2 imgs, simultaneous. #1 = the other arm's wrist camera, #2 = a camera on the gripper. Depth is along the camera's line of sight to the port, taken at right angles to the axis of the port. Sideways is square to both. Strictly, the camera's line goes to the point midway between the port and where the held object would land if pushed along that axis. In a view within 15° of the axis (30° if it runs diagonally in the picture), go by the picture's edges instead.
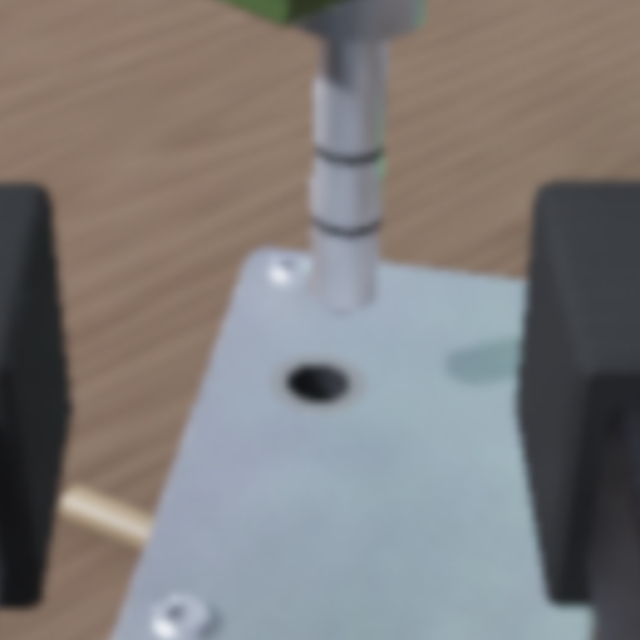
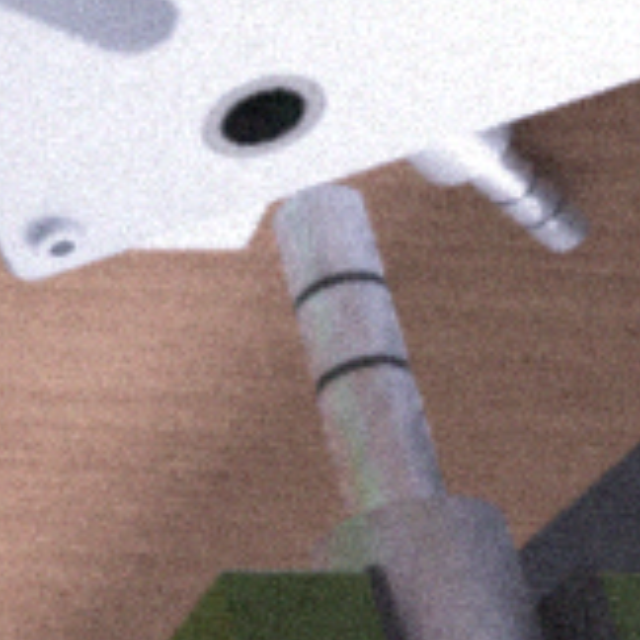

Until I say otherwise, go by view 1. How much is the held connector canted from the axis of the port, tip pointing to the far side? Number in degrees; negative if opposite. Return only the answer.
-2

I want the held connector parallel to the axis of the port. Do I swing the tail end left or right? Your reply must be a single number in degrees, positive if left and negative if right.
-1

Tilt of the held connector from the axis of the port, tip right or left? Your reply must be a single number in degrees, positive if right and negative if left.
1

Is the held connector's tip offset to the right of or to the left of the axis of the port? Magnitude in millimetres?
right, 2.0 mm

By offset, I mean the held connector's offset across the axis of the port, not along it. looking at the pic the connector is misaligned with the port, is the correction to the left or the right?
to the left

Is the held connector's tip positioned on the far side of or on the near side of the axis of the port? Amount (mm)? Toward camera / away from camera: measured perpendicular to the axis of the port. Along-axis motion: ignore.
near side, 1.9 mm

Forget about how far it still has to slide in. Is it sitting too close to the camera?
Yes

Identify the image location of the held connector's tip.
(343, 300)

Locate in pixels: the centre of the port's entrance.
(317, 383)

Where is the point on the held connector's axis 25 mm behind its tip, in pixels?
(352, 65)

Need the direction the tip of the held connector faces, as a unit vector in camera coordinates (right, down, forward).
[-0.02, 0.85, 0.52]

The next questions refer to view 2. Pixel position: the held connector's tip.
(314, 202)

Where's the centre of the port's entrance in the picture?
(263, 117)

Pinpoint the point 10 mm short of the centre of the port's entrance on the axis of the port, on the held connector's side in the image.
(291, 209)

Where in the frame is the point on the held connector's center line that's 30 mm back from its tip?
(406, 540)

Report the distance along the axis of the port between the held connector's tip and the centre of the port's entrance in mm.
11.8 mm

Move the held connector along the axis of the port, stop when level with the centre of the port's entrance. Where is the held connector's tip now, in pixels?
(280, 92)

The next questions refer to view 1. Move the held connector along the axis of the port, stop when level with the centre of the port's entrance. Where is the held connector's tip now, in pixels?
(336, 396)
